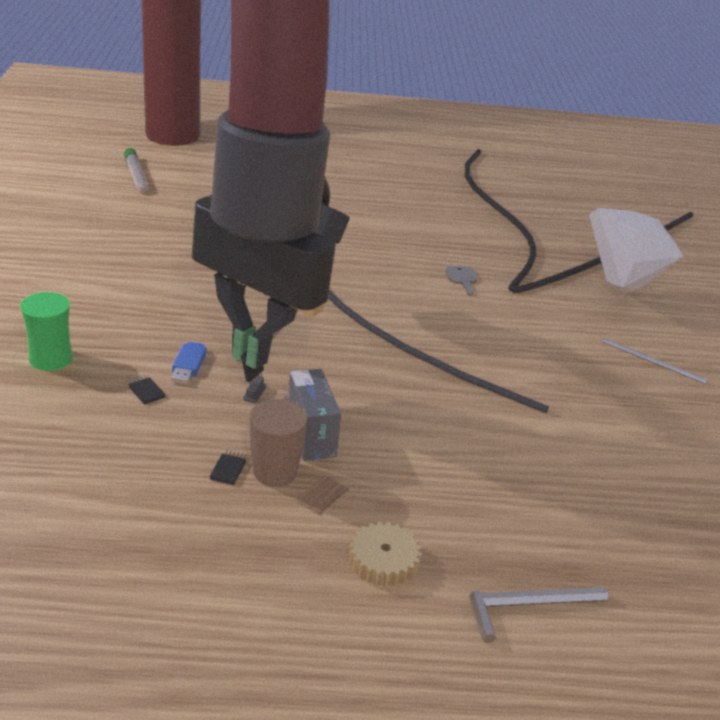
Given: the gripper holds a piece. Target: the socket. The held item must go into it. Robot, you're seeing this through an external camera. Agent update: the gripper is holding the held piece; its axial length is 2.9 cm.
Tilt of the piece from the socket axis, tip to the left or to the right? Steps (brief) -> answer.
Tip at [256, 382]
10 mm back along its center line: [254, 371]
If it were straight, that would be at [256, 370]
The difference has a component of 2.5 px to the left
At about 1.45 px/mm, that's 2.5 / 1.45 = 1.7 mm
Its rear end leans asin(1.7 / 10) = 10° that way, so its tip points to the right
So: Right
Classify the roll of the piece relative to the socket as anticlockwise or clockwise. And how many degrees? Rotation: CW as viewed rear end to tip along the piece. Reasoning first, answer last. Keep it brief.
Across its tip, its midline runs from [250, 387] to [262, 376]
Matched to the socket, that would run from [252, 388] to [259, 376]
So it's rolled about 18° clockwise
So: 18° clockwise
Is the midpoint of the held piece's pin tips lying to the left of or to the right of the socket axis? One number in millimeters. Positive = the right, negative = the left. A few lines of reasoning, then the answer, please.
Tip at [256, 382], socket at [255, 383]
Gap along the axis ≈ 1.1 mm
Pushed straight in, it lands at [256, 383]
Its miss has a component of 1.1 px to the right
Scale that way ≈ 1.44 px/mm
Offset = 1.1 / 1.44 = 0.8 mm
So: 0.8
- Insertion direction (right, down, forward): [-0.09, 0.81, 0.57]
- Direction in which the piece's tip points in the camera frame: [0.08, 0.79, 0.61]
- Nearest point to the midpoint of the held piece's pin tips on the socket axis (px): [255, 382]
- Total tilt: 10°
